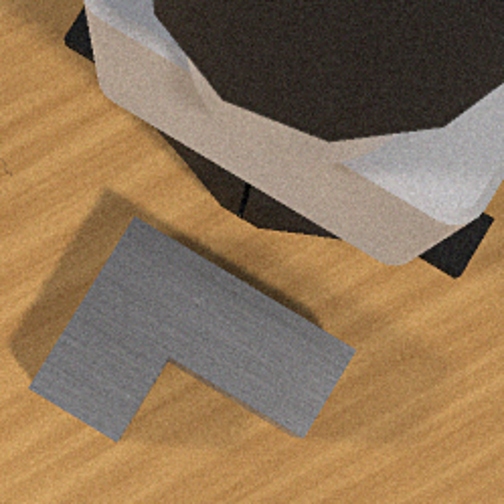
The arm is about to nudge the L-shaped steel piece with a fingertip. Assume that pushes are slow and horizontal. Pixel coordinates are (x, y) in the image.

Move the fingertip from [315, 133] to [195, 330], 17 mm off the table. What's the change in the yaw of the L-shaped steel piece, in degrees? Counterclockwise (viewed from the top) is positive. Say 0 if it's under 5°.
0
